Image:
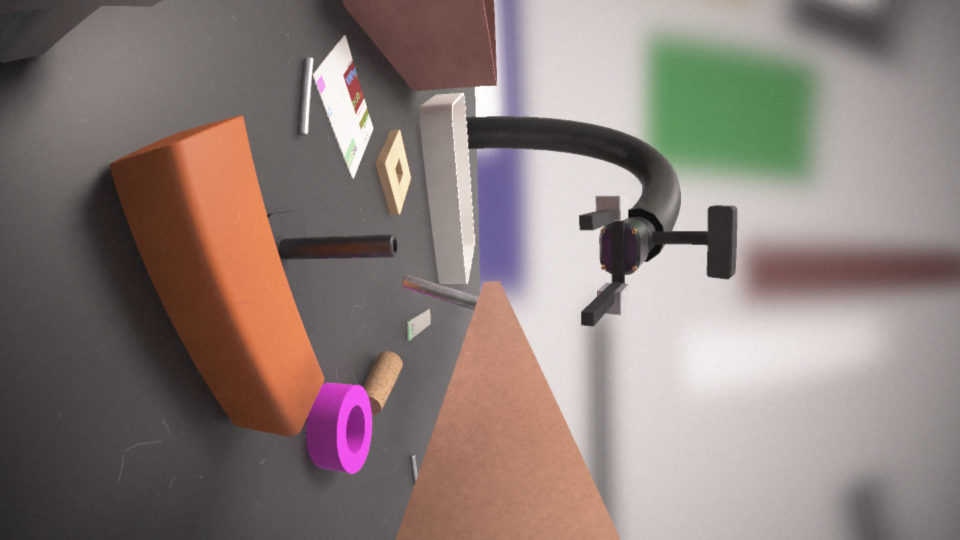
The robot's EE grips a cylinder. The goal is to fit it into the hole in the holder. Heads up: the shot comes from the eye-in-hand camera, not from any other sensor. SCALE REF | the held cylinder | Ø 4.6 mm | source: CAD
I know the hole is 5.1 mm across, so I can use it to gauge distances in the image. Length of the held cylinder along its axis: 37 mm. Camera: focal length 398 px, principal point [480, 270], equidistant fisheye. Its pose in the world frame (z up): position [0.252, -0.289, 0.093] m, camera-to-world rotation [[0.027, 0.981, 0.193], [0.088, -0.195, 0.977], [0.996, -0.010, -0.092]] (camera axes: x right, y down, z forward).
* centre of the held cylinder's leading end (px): [404, 281]
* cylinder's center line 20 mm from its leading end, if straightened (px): [462, 280]
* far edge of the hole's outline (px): [397, 245]
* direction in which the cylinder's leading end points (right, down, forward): [-0.94, -0.27, 0.19]
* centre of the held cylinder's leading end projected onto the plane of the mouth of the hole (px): [396, 281]
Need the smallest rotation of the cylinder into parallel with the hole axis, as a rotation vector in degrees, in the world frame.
[-9, -15, 0]
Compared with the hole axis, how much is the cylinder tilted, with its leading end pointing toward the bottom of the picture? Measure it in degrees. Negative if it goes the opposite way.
-16
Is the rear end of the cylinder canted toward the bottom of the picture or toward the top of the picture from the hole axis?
down
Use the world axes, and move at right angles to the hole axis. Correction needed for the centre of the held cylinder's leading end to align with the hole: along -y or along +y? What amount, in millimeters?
+y, 0.7 mm
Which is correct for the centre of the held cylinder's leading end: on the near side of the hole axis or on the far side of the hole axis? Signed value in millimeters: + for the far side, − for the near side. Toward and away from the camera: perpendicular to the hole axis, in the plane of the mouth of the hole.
1.5
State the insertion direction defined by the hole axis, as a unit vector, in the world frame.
[0.00, 0.00, -1.00]
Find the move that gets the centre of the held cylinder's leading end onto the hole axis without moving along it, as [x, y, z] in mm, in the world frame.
[-12.3, 0.7, 0.0]
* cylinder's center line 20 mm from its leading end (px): [458, 298]
